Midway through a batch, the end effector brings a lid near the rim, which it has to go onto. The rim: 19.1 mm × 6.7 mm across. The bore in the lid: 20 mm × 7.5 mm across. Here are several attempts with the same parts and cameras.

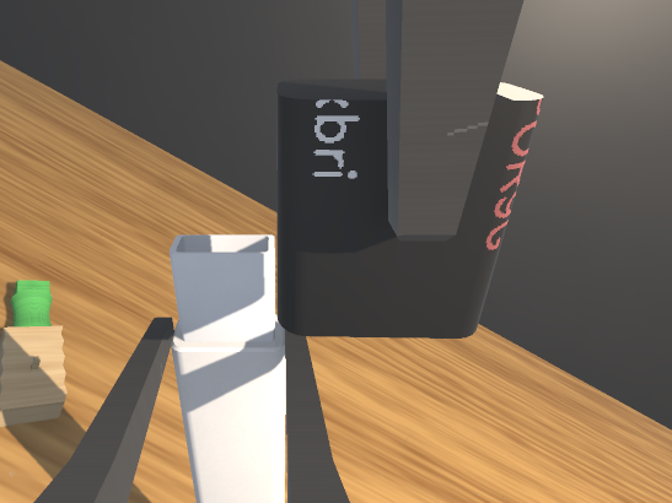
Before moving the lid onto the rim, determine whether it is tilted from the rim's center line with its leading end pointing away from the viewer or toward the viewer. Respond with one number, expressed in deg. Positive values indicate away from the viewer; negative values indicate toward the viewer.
0.0
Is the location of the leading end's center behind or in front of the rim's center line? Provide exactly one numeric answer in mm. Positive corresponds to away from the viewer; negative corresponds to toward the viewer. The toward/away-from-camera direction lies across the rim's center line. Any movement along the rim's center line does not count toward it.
-23.2
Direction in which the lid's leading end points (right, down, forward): [0.00, 0.90, 0.44]

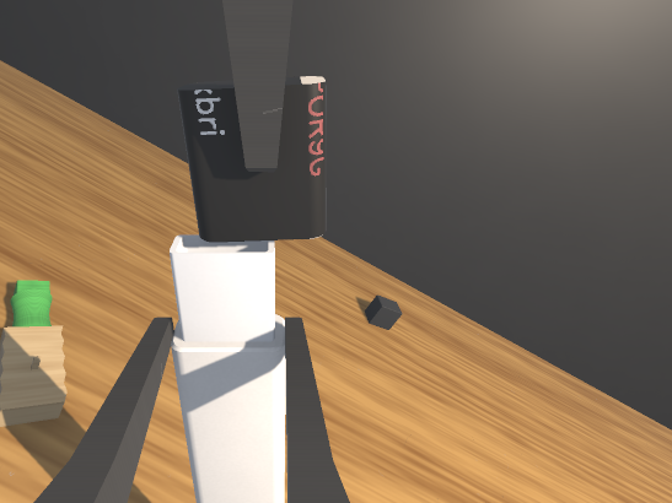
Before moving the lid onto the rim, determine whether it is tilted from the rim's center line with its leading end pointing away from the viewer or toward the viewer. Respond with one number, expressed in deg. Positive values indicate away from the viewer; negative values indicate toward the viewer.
-2.8
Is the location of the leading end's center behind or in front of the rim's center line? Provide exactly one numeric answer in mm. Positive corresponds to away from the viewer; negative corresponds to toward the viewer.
3.6
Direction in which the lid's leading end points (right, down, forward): [0.05, 0.91, 0.40]

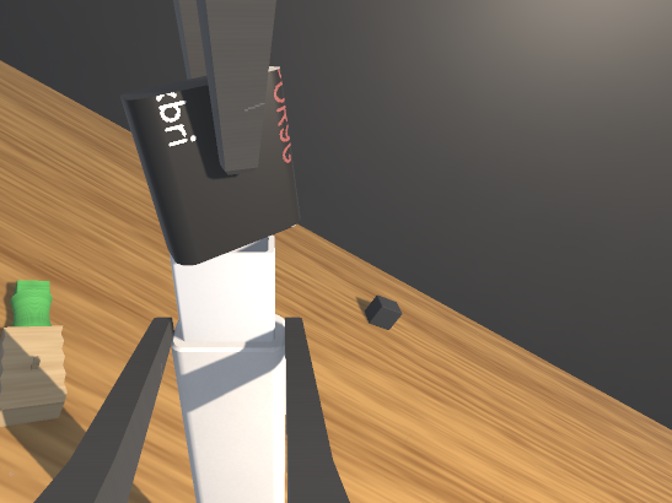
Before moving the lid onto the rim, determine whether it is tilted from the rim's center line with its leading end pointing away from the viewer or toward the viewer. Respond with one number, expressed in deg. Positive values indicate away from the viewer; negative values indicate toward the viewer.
-1.6
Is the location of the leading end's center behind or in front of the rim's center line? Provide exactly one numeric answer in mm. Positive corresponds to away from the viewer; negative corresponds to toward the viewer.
-0.5
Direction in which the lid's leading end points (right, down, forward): [0.14, 0.89, 0.43]

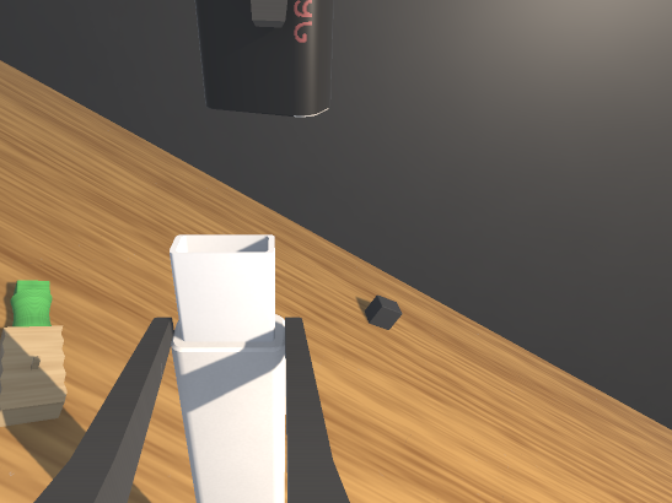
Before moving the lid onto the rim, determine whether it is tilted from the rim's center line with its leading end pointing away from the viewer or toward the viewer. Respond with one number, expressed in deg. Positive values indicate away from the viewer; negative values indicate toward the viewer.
-0.7
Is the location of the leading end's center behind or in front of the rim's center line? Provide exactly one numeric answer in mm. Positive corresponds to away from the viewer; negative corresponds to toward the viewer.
14.0
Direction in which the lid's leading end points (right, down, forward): [0.03, 0.90, 0.43]

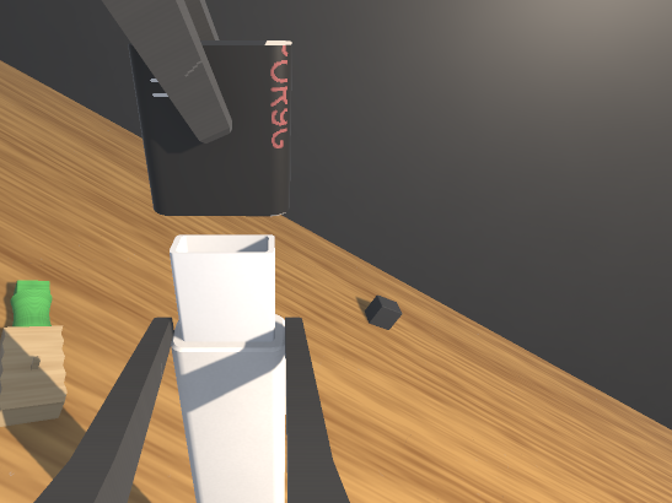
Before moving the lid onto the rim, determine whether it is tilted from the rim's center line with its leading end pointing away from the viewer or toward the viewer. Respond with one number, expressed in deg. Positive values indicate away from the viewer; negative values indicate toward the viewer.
0.0
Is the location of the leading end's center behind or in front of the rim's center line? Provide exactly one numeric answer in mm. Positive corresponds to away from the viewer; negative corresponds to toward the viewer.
2.3
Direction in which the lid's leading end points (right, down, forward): [0.00, 0.90, 0.44]
